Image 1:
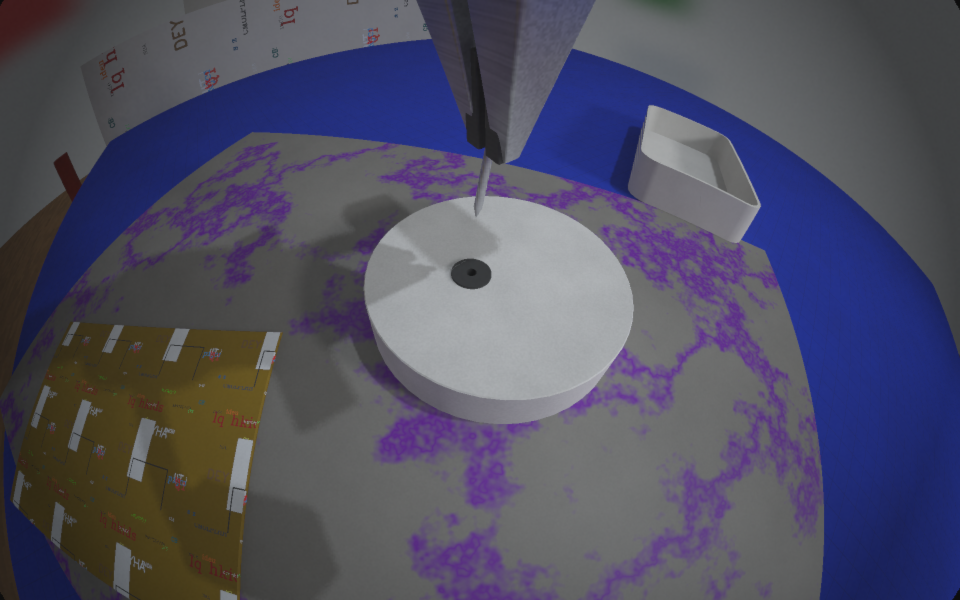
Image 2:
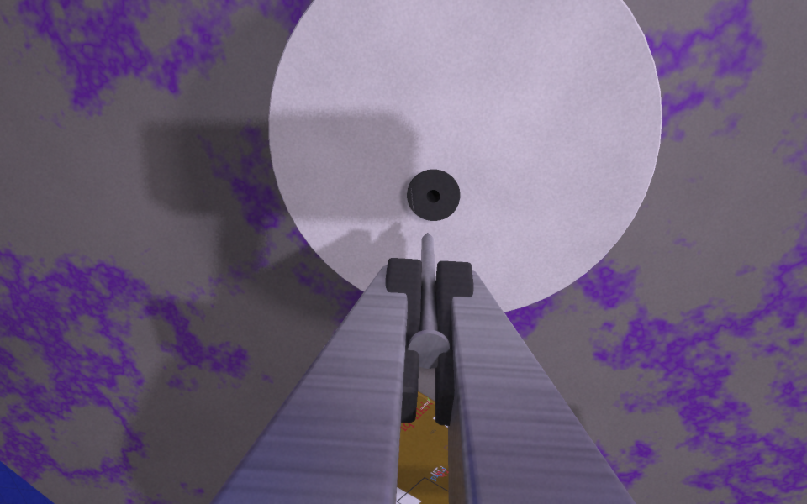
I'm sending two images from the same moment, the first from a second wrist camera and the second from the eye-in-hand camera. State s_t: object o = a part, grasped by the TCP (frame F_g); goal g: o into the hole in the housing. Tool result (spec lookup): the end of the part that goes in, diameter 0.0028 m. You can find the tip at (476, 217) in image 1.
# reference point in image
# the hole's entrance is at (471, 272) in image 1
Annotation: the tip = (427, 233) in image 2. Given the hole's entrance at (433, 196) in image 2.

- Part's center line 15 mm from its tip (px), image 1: (483, 177)
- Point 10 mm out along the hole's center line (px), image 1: (473, 252)
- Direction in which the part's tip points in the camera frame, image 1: [-0.16, 0.62, 0.77]
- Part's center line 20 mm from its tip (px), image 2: (428, 269)
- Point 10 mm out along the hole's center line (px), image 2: (430, 209)
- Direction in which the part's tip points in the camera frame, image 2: [0.05, -0.41, 0.91]
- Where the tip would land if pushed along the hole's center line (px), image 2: (434, 197)
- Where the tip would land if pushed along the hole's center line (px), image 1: (471, 273)
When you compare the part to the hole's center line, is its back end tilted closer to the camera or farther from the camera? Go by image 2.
Closer
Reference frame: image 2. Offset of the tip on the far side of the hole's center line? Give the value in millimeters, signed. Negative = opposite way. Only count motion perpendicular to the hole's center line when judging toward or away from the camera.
0.1
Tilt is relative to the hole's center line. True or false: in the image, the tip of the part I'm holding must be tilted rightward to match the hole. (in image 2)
True
